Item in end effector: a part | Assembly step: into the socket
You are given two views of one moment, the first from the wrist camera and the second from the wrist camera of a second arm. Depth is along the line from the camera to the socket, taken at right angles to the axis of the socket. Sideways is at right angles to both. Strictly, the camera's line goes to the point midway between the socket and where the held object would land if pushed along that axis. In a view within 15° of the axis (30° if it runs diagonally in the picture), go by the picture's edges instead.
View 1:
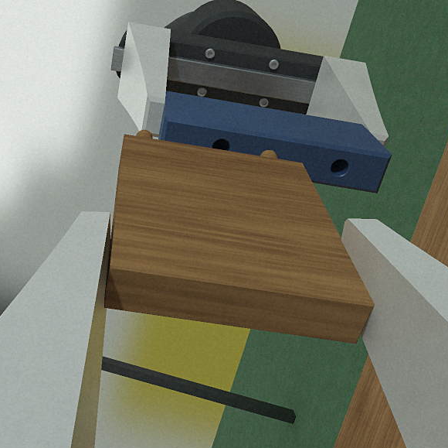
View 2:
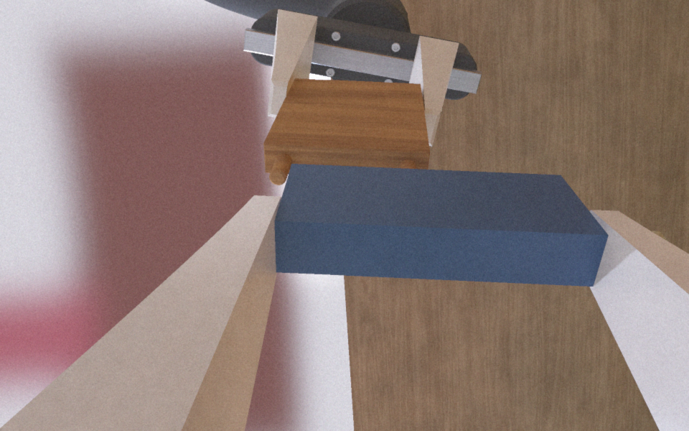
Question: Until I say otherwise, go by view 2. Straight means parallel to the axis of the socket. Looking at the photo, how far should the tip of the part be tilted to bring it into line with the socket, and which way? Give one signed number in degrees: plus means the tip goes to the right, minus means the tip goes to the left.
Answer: 3°

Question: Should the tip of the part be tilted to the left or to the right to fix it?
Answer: The tip should be tilted to the right.

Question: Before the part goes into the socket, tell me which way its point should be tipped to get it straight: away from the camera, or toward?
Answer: Toward

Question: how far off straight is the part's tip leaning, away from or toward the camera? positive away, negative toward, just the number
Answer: +4°

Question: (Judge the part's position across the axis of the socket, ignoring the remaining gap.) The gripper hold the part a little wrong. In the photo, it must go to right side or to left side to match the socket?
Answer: Right side

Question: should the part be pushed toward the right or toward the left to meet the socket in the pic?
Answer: toward the right
